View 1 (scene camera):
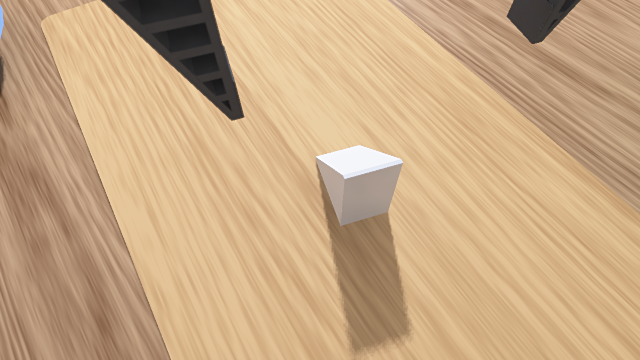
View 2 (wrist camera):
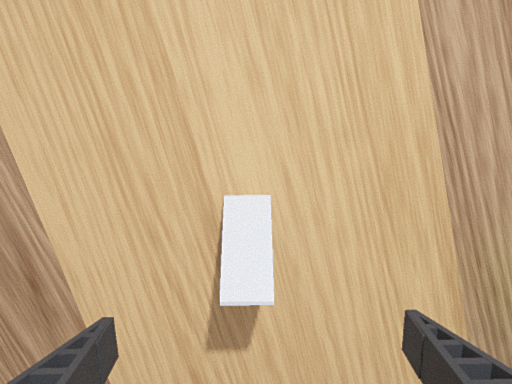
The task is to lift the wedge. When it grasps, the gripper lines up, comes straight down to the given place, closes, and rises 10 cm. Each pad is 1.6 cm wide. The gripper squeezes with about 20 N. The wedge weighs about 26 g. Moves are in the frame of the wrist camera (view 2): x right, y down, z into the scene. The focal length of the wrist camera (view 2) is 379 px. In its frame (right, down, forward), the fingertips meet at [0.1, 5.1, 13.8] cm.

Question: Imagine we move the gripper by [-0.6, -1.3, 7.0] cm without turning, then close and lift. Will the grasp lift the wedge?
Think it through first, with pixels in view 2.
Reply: Open fingertips: [153, 264] and [343, 259]
Their height above the table: 1.9 cm
Way in: clear.
The fingers overlap it by 2.7 cm from their tips.
Width at the pads: 2.6 cm
Once gripped, the pads press on it head-on.
Weight: about 26 g
Center of mass: [247, 251], 0.5 cm horizontally from the middle of where it's gripped
The pads can hold that.
Answer: Yes.
